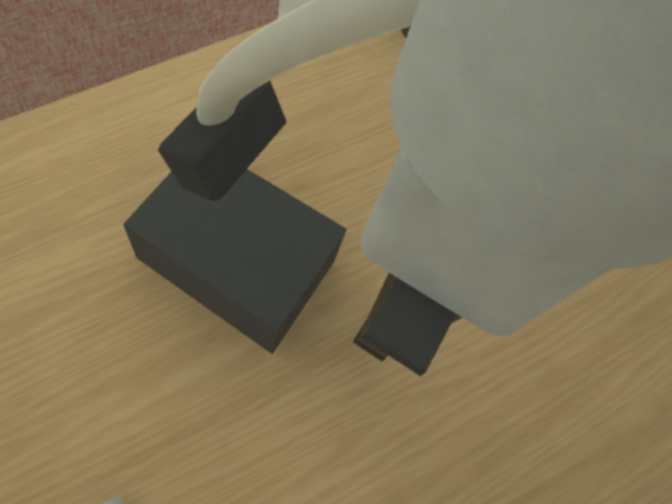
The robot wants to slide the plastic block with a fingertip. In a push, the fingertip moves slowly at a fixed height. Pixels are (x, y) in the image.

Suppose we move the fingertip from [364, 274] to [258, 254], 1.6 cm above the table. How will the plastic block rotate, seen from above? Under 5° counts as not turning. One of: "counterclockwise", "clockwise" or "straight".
straight
